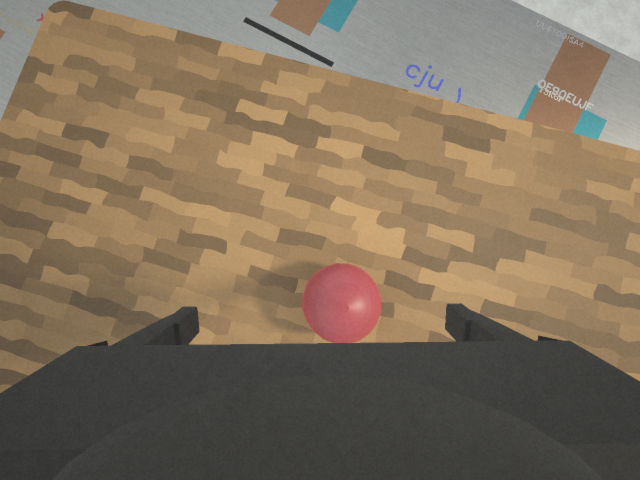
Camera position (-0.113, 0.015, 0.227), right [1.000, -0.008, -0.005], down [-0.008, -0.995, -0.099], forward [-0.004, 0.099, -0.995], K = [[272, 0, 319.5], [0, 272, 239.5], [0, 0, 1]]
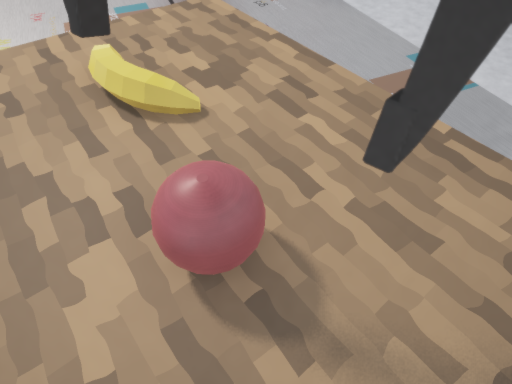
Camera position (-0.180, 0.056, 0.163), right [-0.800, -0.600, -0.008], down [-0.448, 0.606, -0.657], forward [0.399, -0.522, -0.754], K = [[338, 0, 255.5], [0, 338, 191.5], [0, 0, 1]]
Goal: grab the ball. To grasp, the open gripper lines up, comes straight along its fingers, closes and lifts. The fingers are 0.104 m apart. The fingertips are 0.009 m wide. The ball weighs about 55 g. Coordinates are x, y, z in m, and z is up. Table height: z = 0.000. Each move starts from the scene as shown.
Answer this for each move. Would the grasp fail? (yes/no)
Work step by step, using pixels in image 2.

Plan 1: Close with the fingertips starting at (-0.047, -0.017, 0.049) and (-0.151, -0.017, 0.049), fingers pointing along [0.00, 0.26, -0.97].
Open fingertips: (138, 137) and (310, 236)
Their height above the table: 0.049 m
Way in: clear.
The fingers overlap it by 0.006 m from their tips.
They meet a corner or a slope.
That's too steep for friction to hold.
Answer: yes

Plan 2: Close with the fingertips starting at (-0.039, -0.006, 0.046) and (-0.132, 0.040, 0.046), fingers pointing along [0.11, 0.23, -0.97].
Open fingertips: (113, 147) and (175, 328)
Their height above the table: 0.046 m
Way in: clear.
Between the pads: nothing. They close 0.004 m to the side of it.
Answer: yes
